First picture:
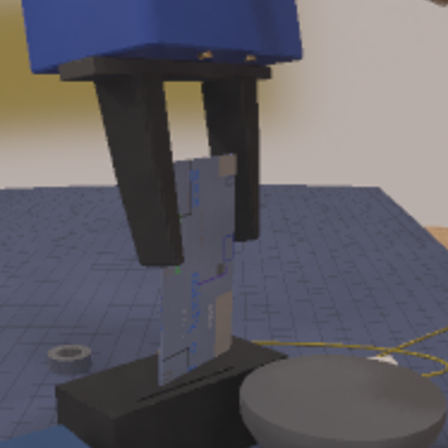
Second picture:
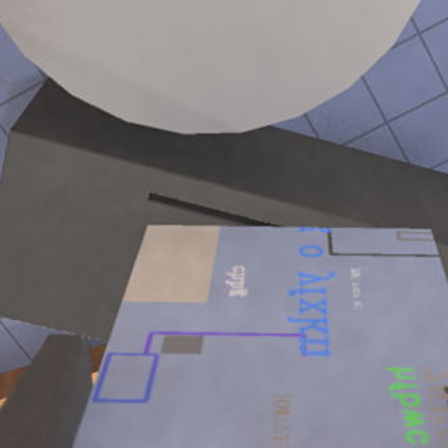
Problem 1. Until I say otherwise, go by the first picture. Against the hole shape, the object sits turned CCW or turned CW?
CCW
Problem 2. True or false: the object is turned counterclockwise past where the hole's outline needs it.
True
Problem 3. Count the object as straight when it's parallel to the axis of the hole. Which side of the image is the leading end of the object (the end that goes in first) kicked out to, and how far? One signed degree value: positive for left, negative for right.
2°
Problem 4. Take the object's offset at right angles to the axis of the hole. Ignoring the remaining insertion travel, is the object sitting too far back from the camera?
No.
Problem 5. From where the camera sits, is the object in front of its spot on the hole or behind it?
in front
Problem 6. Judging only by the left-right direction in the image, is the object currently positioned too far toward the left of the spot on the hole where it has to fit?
No
